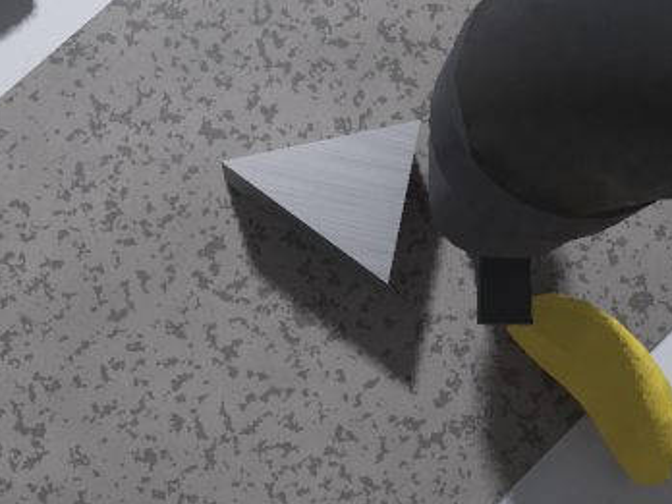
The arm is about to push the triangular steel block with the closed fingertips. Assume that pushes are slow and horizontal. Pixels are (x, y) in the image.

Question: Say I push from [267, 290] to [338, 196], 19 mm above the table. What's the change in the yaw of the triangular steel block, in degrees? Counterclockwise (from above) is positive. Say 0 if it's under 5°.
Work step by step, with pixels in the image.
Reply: In the image, it goes mostly up.
The center of mass is at [340, 196].
The push's line passes through the center of mass.
Pushing up, through the center of mass, slides it with almost no turn.
Answer: 0
